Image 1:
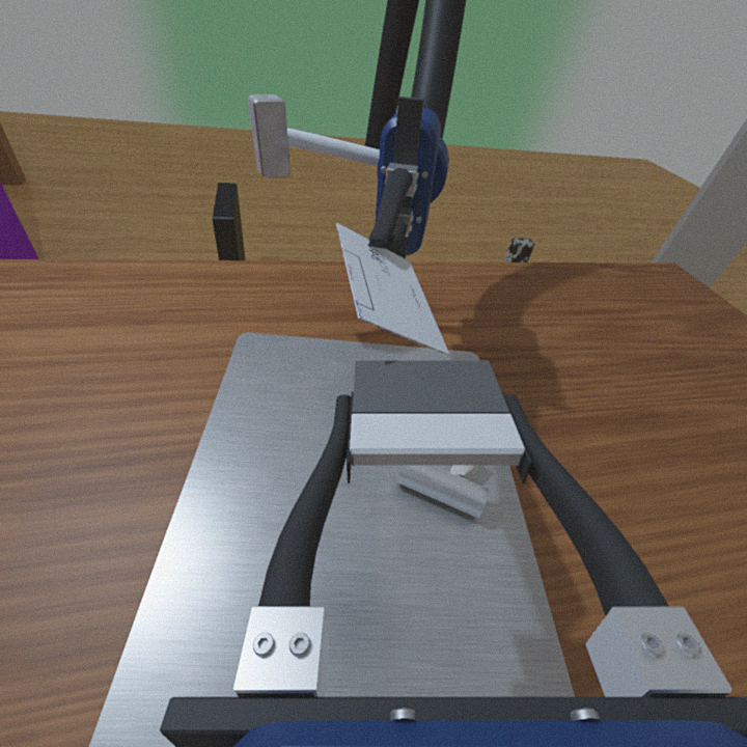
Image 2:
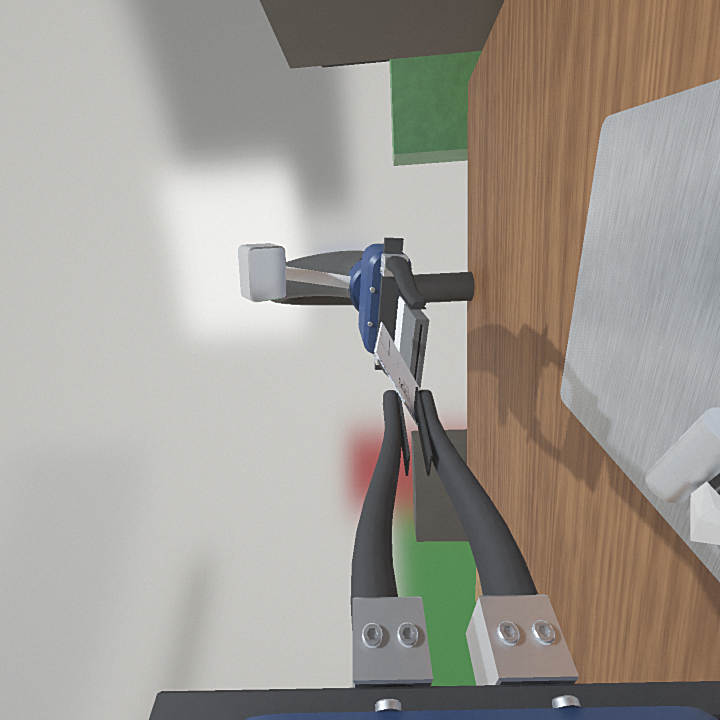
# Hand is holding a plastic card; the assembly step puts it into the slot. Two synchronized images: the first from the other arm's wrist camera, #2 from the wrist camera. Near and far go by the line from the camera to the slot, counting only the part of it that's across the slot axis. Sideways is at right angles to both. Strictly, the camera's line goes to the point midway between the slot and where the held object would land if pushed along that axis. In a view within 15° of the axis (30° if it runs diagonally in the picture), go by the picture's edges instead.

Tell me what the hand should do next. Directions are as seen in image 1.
Swing the plastic card's tail end 8° right and 13° farther from the camera, pivoting on its tip. Twist it 33° clockwise, as seen from its tail end. Shift the plastic card 4.5 mm right and 13.1 mm farther from the camera. Then guide it straight in.
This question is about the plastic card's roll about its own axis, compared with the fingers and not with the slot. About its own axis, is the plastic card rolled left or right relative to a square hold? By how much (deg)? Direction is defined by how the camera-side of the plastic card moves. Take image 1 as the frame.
Right, 30°
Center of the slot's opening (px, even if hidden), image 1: (421, 368)
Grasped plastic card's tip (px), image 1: (407, 338)
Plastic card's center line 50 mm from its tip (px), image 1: (386, 277)
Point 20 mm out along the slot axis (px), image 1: (417, 345)
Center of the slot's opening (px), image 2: (417, 364)
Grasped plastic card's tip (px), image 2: (402, 359)
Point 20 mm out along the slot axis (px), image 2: (424, 377)
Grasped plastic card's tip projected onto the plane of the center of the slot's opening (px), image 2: (400, 354)
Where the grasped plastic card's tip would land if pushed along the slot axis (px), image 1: (408, 346)
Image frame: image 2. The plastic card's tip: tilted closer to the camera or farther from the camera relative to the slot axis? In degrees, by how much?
Farther, 14°
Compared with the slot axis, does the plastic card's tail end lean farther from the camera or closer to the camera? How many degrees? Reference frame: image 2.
Closer, 14°
